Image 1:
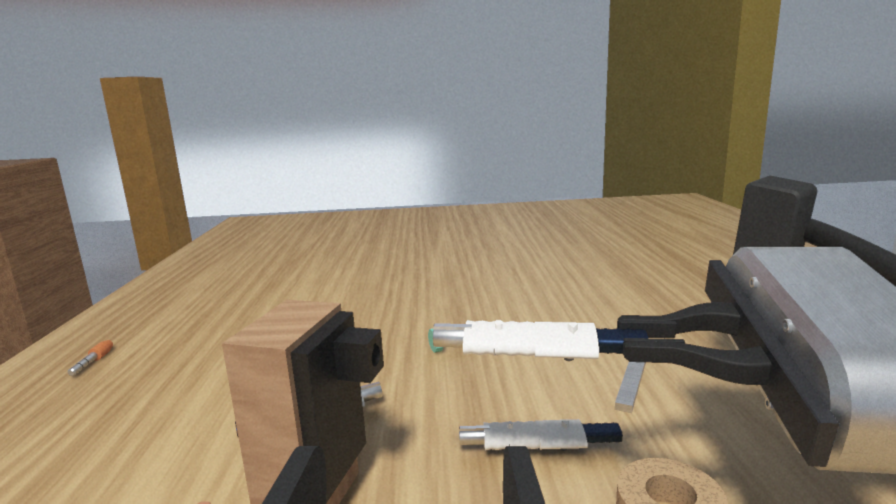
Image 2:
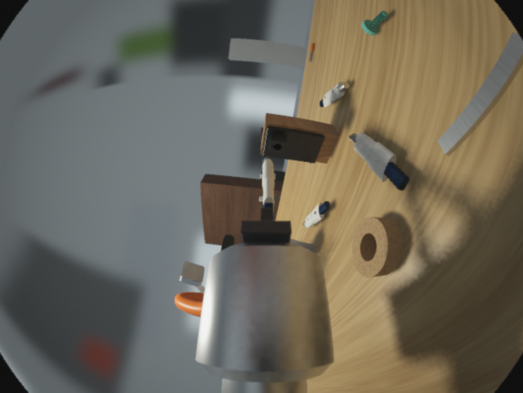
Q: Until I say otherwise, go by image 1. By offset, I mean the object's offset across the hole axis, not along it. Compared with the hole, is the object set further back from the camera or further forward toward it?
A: Further forward

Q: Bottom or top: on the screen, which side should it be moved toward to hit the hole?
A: bottom

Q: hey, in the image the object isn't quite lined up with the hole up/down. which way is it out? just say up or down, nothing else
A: up

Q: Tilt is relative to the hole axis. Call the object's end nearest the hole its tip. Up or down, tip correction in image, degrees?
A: Up 3°

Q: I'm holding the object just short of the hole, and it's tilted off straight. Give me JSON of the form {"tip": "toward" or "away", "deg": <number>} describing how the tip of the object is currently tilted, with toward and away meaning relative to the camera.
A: {"tip": "toward", "deg": 6}

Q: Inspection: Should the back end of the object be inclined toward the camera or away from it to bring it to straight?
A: The back end should be inclined 6° toward the camera.
